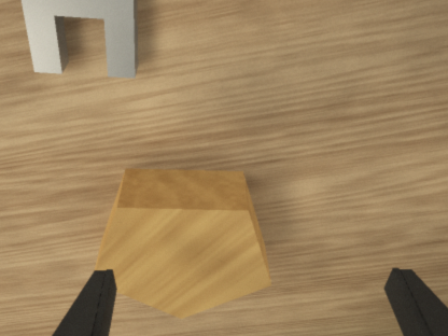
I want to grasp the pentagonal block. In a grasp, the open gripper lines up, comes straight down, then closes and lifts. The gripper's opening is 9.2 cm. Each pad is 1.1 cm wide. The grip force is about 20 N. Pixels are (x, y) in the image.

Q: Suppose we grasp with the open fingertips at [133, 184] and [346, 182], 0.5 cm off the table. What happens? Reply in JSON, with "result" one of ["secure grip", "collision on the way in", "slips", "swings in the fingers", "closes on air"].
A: {"result": "collision on the way in"}
